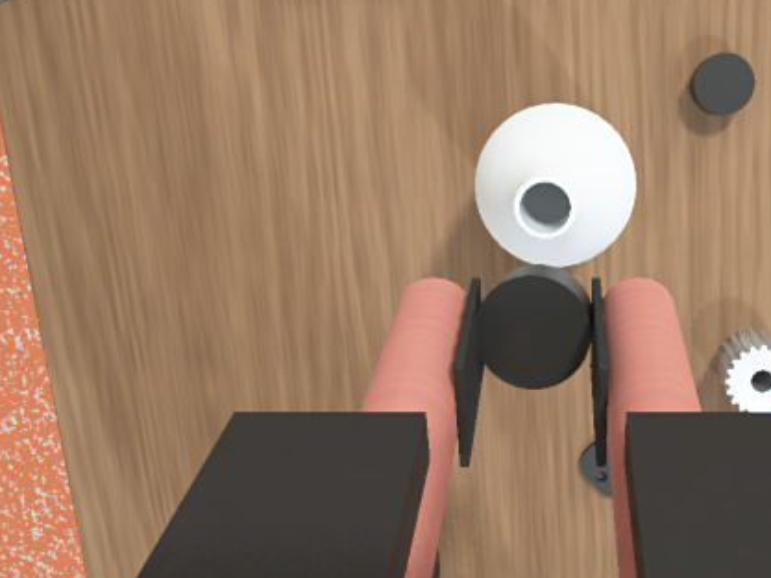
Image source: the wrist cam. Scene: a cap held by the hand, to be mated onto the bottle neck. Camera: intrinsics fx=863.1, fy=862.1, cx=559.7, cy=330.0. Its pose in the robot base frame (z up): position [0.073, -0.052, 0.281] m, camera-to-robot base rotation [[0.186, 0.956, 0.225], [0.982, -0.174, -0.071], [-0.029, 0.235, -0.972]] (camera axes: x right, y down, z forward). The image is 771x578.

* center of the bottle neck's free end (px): [545, 208]
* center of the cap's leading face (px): [539, 317]
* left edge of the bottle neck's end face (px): [513, 207]
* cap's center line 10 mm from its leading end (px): [533, 331]
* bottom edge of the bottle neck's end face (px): [545, 239]
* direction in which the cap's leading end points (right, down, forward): [0.07, -0.23, 0.97]
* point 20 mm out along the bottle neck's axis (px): [539, 219]
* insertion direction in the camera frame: [0.03, -0.23, 0.97]
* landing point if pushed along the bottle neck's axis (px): [545, 290]
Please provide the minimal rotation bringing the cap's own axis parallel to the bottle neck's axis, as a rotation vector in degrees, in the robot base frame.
[-3, 1, 0]
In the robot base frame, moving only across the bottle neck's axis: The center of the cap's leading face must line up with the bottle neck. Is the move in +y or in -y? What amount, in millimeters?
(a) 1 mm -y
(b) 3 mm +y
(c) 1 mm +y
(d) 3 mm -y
b
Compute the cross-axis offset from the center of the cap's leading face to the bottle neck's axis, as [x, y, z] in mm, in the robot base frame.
[-16.0, 2.9, 0.0]
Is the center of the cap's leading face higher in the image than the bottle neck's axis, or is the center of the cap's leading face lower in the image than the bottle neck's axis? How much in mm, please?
16 mm lower
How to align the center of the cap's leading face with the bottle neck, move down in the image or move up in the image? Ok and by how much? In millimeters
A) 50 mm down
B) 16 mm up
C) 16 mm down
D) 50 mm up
B
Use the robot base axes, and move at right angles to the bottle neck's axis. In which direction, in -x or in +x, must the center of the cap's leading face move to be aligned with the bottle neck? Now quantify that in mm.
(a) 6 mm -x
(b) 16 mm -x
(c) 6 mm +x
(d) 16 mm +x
b
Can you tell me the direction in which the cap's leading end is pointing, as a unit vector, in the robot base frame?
[0.01, 0.04, -1.00]
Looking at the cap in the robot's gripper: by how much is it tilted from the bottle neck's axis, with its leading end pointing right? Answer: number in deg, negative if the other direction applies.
3
